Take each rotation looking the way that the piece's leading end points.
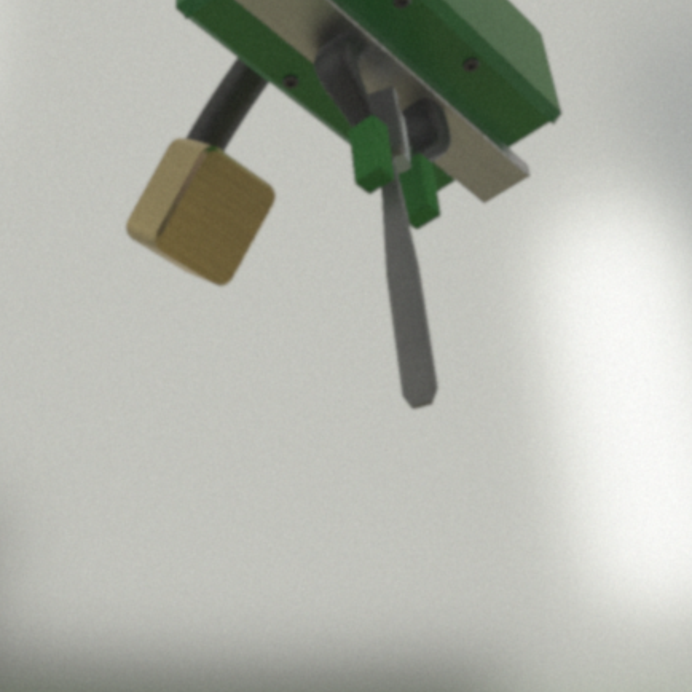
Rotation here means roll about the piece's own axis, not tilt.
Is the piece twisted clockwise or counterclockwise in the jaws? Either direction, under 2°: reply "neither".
Counterclockwise

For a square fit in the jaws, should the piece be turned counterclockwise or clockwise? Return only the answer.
Clockwise
